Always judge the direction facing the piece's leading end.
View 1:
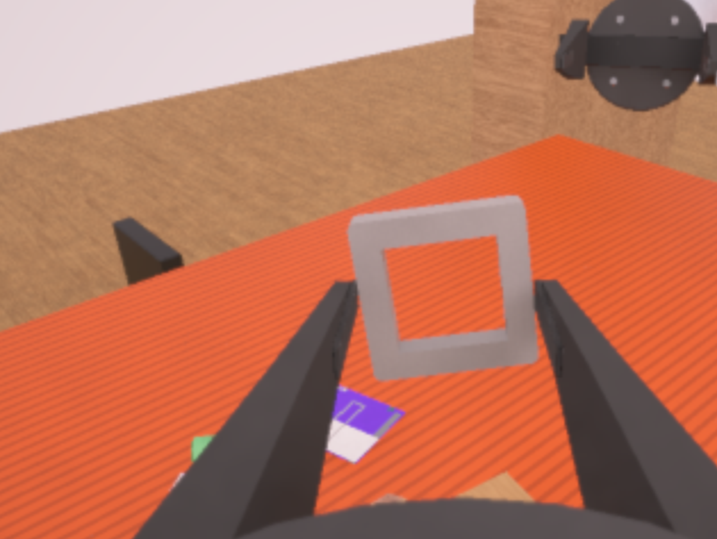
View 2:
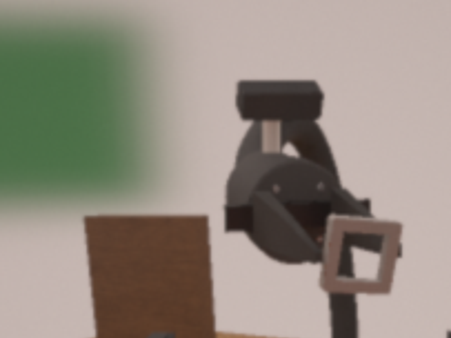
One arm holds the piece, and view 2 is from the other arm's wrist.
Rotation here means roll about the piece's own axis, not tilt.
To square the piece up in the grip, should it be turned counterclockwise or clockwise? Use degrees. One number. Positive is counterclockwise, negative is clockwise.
7.2
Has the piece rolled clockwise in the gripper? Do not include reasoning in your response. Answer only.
yes
